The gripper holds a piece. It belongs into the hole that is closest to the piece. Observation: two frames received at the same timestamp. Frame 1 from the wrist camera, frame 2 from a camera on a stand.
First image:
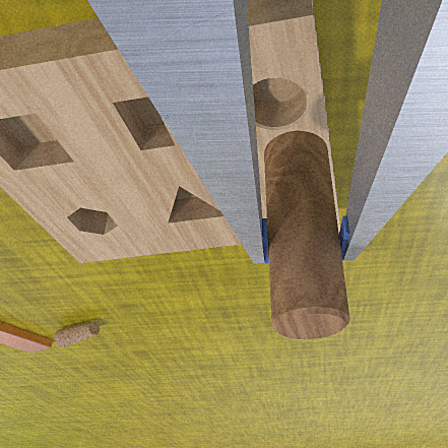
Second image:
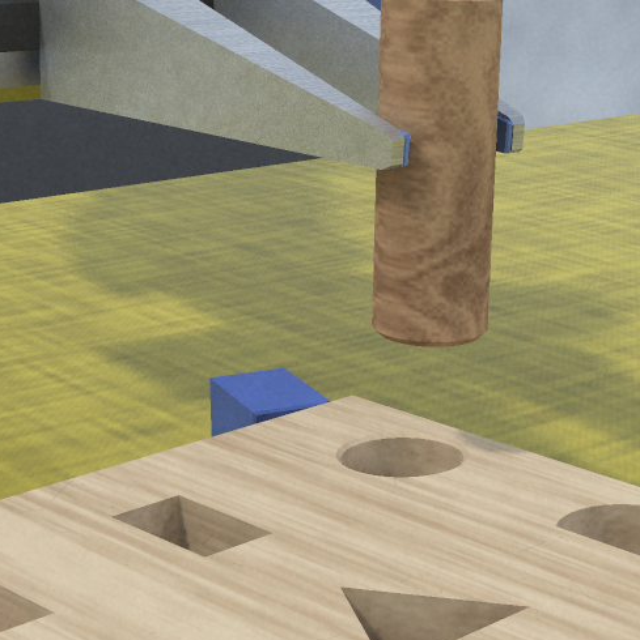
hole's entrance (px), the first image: x=275, y=105
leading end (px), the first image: x=295, y=150
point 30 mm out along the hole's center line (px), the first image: x=277, y=164
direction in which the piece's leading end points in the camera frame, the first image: [-0.05, -0.86, 0.51]
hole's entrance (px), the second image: x=402, y=454
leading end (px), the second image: x=429, y=332
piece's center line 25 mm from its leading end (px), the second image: x=434, y=208
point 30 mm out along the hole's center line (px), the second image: x=402, y=308
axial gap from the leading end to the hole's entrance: 0.0240 m
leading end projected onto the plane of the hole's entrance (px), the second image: x=429, y=446
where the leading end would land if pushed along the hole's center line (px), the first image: x=292, y=104
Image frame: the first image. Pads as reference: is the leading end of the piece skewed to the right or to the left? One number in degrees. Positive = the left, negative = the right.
1
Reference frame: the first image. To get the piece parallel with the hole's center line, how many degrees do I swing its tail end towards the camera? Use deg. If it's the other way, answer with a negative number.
1
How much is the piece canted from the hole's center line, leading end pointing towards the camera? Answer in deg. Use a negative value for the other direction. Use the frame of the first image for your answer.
1
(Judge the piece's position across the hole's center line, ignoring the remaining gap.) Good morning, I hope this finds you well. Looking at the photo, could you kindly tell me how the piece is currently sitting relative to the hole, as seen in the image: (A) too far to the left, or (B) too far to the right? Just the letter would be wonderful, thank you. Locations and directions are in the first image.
B
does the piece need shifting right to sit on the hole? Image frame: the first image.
no
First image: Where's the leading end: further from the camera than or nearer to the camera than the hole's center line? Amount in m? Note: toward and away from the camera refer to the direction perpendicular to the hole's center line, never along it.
0.0002 m nearer
